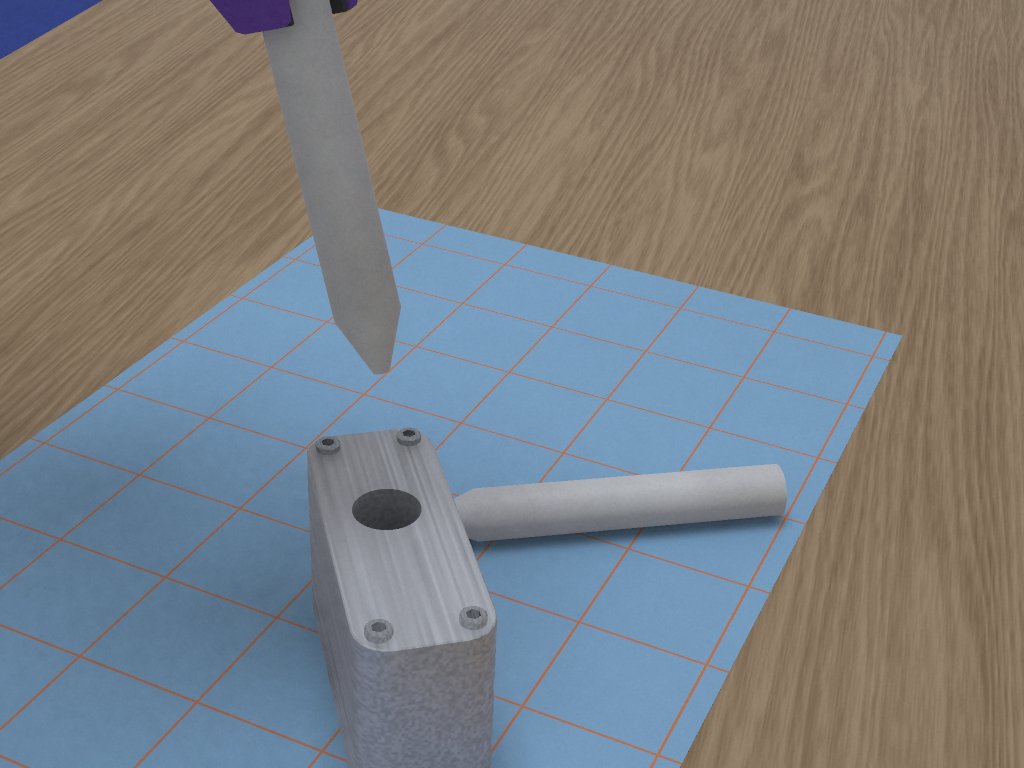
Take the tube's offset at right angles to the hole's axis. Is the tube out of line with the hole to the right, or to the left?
left

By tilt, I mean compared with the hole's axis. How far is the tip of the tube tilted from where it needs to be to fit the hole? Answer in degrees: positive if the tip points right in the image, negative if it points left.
+13°

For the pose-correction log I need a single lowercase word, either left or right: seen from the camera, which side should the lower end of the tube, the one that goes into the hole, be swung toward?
left

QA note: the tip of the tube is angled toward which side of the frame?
Right

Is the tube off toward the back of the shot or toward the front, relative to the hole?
Toward the front

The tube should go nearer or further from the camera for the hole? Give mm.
Further, 1.1 mm.

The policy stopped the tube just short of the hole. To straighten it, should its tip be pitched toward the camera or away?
Its tip should be pitched away from the camera.

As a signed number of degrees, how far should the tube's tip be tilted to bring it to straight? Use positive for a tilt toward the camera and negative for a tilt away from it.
-15°
